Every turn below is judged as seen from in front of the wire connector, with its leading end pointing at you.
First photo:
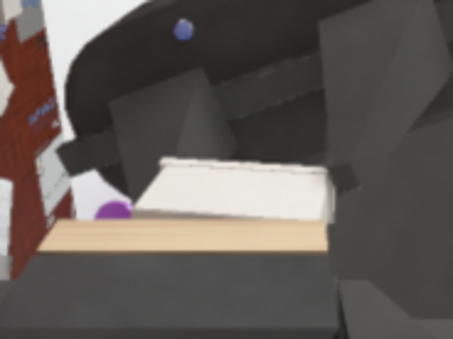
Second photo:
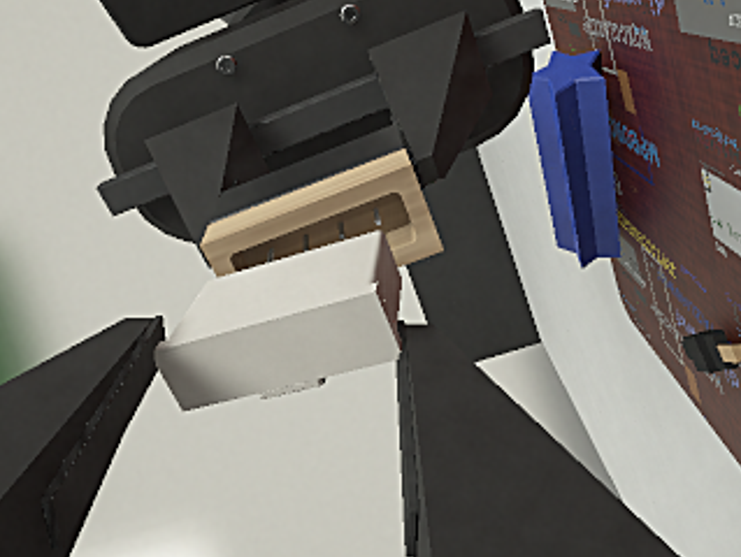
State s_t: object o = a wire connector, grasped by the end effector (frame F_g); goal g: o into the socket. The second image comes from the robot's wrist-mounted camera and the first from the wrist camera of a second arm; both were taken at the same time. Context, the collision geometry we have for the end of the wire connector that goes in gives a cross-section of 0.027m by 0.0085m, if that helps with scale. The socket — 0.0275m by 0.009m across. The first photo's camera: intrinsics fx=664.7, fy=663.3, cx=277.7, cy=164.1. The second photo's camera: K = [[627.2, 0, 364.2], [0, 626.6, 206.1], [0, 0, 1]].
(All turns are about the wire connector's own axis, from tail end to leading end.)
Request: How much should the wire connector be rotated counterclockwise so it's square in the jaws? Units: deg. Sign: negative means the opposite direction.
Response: +21
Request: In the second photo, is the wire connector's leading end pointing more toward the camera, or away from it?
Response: Away
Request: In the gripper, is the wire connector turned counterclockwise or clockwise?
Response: Clockwise
